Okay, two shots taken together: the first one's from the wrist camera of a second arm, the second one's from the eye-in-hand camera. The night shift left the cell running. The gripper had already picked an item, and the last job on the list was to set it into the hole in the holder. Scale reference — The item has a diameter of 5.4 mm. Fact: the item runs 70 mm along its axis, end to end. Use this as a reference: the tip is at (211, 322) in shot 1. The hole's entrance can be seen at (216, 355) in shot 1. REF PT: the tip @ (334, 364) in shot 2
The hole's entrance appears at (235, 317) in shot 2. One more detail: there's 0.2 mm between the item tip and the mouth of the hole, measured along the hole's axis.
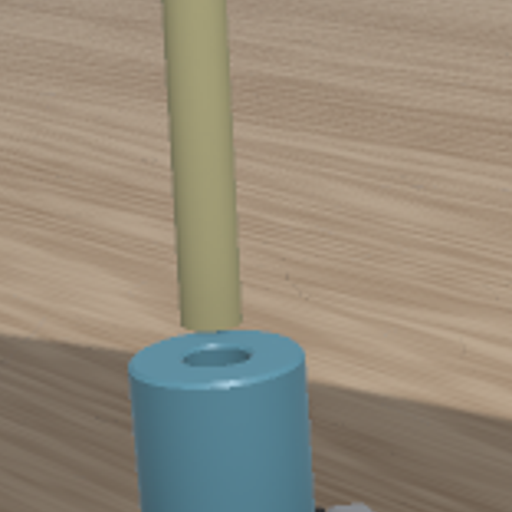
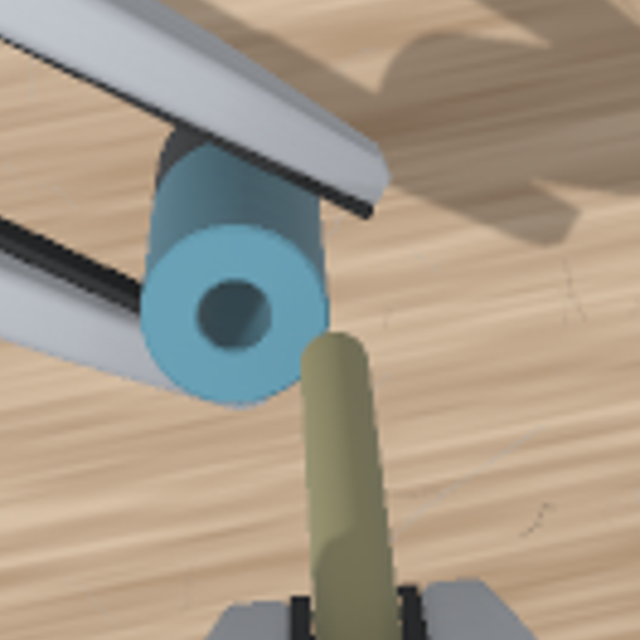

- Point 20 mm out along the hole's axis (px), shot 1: (198, 116)
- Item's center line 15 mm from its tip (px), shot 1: (202, 153)
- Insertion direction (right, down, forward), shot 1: [0.05, 0.96, 0.27]
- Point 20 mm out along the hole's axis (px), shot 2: (234, 407)
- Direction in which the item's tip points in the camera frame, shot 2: [-0.13, -0.32, 0.94]
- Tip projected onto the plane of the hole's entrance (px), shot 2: (334, 363)
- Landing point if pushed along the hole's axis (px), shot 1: (211, 325)
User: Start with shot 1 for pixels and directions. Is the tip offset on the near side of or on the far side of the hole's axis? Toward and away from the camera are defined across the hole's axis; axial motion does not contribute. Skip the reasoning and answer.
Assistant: Far side
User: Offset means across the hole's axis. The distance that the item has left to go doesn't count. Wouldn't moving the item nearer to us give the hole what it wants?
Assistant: Yes
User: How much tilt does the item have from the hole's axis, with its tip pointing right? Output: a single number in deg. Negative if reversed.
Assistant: -1
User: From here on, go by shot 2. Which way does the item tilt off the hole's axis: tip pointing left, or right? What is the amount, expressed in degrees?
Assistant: 0 degrees
